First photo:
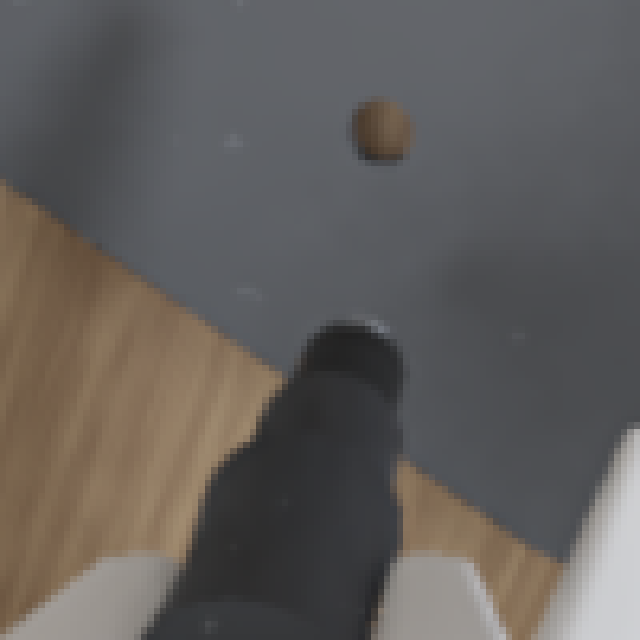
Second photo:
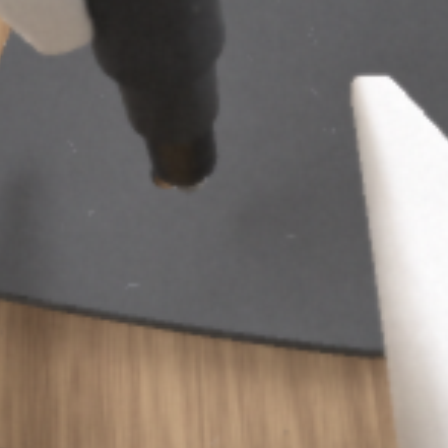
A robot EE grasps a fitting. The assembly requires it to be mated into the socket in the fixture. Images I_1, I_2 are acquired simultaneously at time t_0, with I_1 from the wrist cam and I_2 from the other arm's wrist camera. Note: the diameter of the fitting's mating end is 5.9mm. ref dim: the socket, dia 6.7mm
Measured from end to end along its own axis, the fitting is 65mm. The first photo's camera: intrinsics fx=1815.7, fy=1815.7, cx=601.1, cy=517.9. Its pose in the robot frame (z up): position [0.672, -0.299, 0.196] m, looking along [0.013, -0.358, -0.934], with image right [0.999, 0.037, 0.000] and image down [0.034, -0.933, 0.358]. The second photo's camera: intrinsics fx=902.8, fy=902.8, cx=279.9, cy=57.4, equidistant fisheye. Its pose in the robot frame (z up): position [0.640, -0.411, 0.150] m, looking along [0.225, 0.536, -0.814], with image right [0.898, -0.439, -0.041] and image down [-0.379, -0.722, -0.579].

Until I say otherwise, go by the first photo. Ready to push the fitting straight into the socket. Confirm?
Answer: No. Swing the fitting's rear end 4 degrees up in the image, pivoting on its leading end. Shift the fitting 16 mm up in the image. Then slide it straight in.
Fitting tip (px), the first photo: (360, 346)
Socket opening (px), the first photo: (381, 132)
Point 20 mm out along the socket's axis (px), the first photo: (356, 166)
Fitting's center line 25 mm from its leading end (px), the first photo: (326, 452)
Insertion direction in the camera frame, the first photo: [0.00, -0.36, 0.93]
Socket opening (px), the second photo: (167, 172)
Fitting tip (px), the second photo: (188, 175)
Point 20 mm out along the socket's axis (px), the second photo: (149, 114)
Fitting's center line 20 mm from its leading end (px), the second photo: (174, 112)
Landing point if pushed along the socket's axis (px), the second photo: (206, 242)
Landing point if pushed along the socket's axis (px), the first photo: (389, 283)
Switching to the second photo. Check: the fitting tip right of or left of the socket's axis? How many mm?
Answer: Right, 3 mm
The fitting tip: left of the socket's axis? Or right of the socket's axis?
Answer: Right
